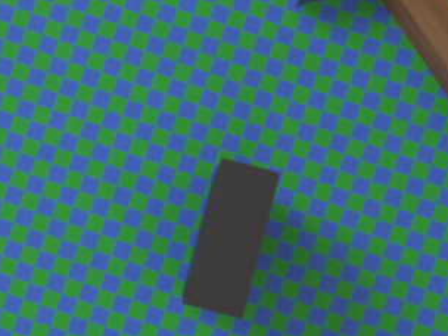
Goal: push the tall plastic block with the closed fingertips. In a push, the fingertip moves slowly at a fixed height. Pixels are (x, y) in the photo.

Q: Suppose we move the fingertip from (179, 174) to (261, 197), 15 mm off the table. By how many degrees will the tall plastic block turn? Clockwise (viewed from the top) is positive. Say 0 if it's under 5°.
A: 46

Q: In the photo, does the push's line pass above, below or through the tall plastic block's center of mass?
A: Above it

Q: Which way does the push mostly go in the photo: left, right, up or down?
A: right
